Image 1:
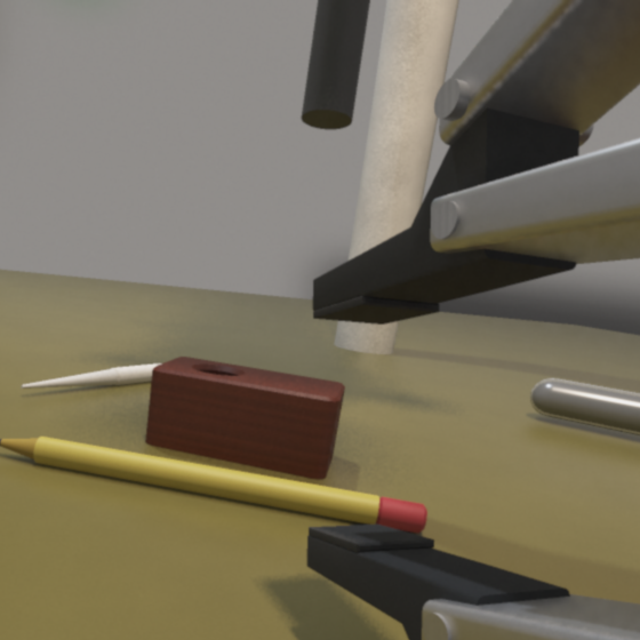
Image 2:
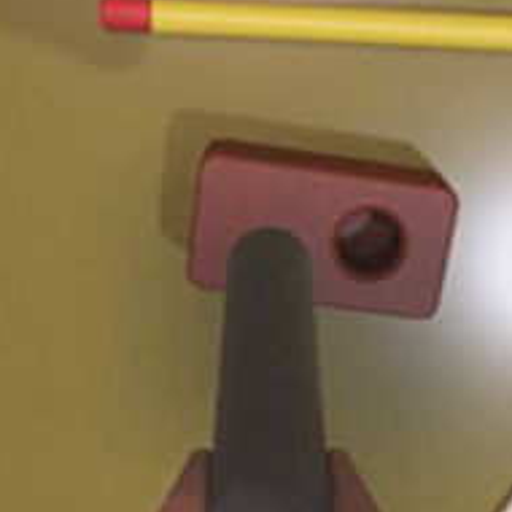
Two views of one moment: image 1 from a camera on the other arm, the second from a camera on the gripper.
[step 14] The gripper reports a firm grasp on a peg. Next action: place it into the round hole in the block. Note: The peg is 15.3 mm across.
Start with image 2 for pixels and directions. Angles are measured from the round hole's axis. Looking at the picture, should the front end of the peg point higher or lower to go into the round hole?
lower
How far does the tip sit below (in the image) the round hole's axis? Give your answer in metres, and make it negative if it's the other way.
-0.0140
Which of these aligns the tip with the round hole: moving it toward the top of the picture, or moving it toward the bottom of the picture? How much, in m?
down, 0.0140 m
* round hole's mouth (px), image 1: [218, 369]
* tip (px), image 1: [326, 120]
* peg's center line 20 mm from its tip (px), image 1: [336, 50]
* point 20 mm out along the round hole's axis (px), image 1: [225, 314]
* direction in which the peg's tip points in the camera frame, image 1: [-0.13, 0.99, 0.10]
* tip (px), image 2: [269, 267]
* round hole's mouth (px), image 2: [369, 244]
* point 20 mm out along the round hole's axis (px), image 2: [375, 263]
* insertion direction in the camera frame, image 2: [0.01, -0.41, 0.91]
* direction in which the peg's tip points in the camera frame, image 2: [0.00, -0.55, 0.84]
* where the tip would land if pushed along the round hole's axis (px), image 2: [271, 187]
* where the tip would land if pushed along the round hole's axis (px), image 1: [285, 386]
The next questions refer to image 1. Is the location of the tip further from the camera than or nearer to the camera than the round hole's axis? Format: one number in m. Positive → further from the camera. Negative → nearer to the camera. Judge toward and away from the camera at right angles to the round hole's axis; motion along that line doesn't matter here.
-0.0151
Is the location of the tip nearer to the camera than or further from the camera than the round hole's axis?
nearer
